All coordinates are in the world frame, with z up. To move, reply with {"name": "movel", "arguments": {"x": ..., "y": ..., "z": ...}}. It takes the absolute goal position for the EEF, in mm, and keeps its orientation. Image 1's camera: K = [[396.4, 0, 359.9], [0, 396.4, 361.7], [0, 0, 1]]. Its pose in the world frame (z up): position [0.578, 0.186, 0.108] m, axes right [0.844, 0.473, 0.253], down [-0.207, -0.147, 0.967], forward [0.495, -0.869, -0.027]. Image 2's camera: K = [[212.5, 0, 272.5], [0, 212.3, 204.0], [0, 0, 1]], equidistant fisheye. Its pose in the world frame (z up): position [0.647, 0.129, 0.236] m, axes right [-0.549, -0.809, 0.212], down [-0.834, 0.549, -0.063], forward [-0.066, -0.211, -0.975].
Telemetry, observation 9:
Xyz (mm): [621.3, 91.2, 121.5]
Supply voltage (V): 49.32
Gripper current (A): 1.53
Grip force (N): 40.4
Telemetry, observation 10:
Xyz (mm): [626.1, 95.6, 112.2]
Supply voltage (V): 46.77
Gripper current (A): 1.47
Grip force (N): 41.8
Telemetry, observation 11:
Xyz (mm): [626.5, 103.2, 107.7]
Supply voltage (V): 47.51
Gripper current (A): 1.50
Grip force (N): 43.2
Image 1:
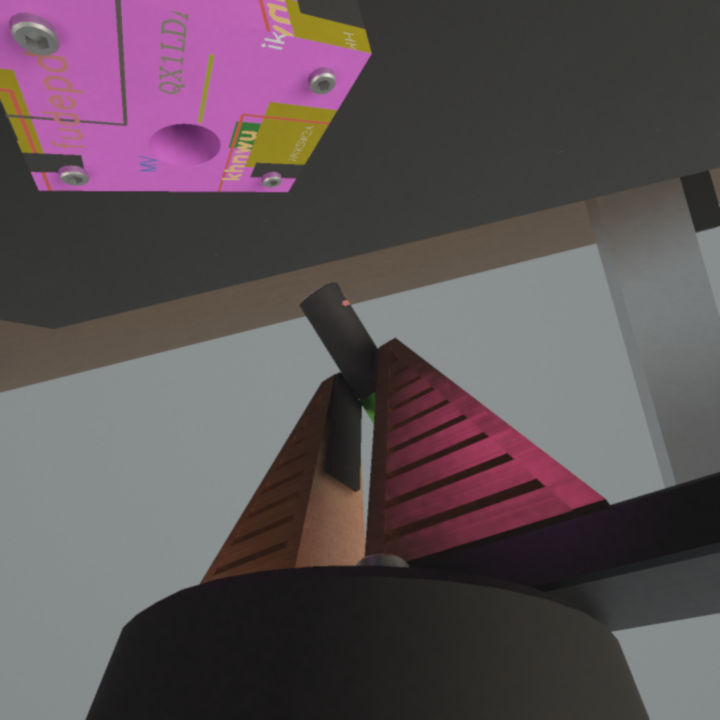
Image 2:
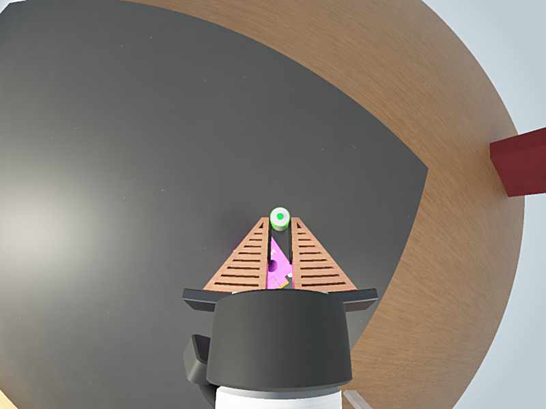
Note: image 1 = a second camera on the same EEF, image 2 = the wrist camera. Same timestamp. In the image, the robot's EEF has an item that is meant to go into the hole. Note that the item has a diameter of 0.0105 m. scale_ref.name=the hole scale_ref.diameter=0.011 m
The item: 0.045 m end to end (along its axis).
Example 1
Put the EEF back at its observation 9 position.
{"name": "movel", "arguments": {"x": 621.3, "y": 91.2, "z": 121.5}}

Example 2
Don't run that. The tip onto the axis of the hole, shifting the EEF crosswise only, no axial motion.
{"name": "movel", "arguments": {"x": 600.4, "y": 123.0, "z": 107.7}}

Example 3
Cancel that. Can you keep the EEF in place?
{"name": "movel", "arguments": {"x": 626.5, "y": 103.2, "z": 107.7}}
